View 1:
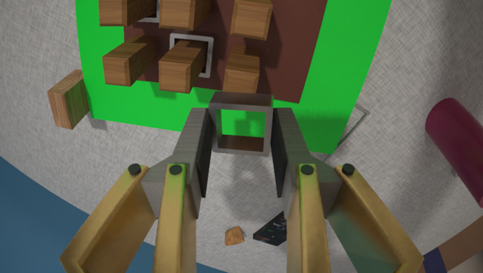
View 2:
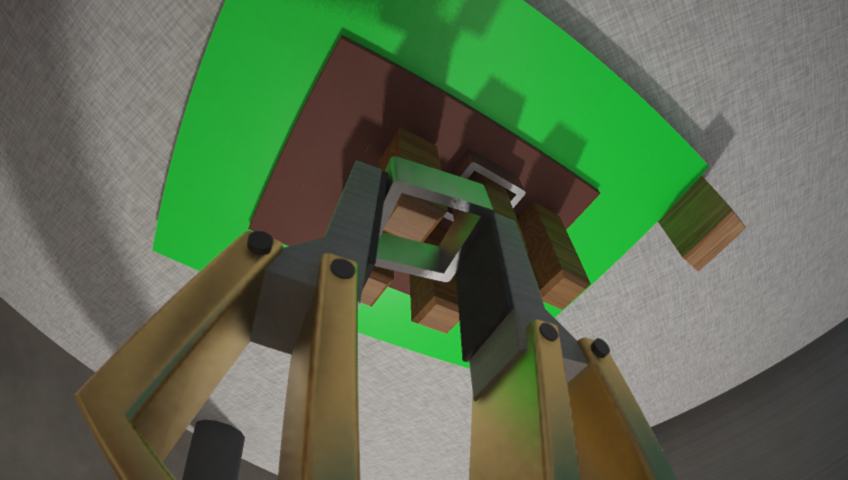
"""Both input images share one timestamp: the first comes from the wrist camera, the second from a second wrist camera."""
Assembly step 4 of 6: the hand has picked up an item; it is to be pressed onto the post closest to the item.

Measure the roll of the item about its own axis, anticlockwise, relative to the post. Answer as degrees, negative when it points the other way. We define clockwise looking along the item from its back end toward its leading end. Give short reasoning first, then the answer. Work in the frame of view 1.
Across its leading end, its midline runs from x=215, y=115 to x=271, y=120
Matched to the post, that would run from x=215, y=112 to x=271, y=123
So it's rolled about 8° anticlockwise
Answer: 8
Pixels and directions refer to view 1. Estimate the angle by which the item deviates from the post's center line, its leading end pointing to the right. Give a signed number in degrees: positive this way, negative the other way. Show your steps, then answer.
Leading end at x=243, y=117
10 mm back along its center line: x=240, y=128
If it were straight, that would be at x=242, y=129
The difference has a component of 1.5 px to the left
At about 2.08 px/mm, that's 1.5 / 2.08 = 0.7 mm
Its back end leans asin(0.7 / 10) = 4° that way, so its leading end points to the right
Answer: 4
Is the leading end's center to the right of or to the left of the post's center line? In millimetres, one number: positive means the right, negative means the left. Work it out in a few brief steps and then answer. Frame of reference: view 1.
Leading end at x=243, y=117, post at x=239, y=88
Gap along the axis ≈ 9.8 mm
Pushed straight on, it lands at x=244, y=108
Its miss has a component of 6.9 px to the right
Scale that way ≈ 1.88 px/mm
Offset = 6.9 / 1.88 = 3.7 mm
Answer: 3.7
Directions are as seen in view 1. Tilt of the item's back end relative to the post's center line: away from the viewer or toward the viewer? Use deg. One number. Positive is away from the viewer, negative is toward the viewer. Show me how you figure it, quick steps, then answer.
If it were straight, the item would be seen about 33° from end-on
It's seen about 33° from end-on
Its back end leans 33 - 33 = 0°
Answer: 0
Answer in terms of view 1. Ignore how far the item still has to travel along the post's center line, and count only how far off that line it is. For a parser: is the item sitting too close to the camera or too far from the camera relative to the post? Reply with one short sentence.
It is too far from the camera.
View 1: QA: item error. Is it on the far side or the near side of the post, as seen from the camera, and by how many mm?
Far side, 11.7 mm
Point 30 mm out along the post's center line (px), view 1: x=235, y=119
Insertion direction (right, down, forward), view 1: [0.06, -0.60, 0.79]
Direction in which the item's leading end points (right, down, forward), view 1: [0.13, -0.59, 0.79]
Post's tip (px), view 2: x=410, y=222
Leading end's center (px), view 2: x=419, y=209
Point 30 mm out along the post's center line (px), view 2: x=413, y=288
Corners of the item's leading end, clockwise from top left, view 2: x=391, y=154, x=486, y=185, x=442, y=255, x=356, y=233
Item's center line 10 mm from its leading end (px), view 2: x=423, y=231
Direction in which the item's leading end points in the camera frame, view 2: [-0.11, -0.66, 0.74]
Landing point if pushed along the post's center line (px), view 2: x=418, y=191
